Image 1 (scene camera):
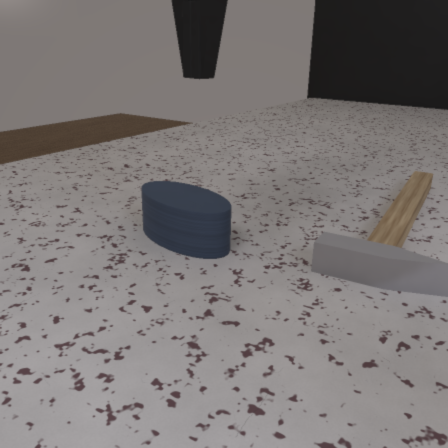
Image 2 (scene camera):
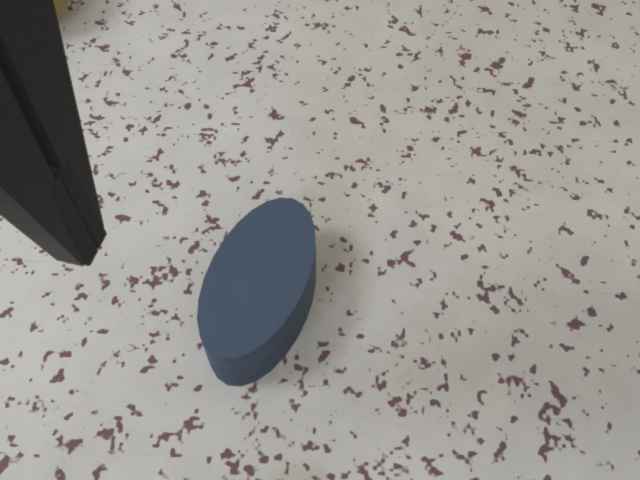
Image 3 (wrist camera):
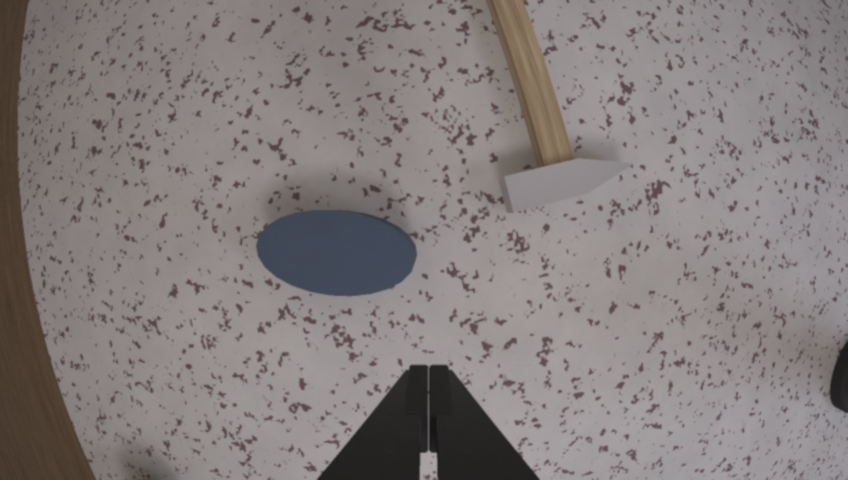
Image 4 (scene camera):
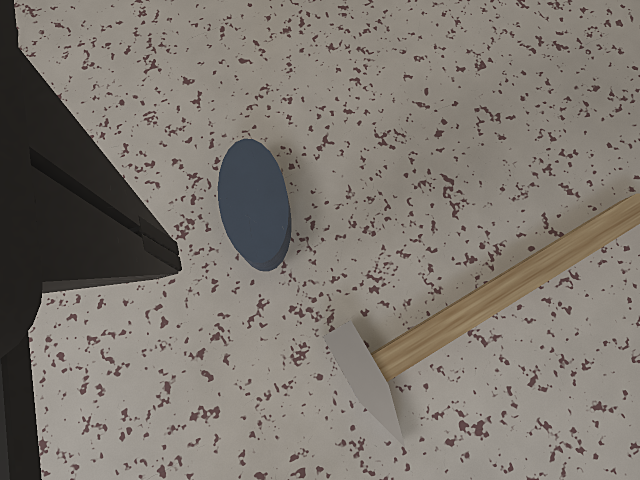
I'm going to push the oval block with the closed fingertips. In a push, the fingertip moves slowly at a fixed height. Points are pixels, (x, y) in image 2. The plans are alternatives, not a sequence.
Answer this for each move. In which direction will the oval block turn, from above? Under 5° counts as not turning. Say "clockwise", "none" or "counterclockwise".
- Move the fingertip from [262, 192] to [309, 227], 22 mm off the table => clockwise
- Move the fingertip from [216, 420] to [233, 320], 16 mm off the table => clockwise
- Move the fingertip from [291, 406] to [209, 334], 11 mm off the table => clockwise
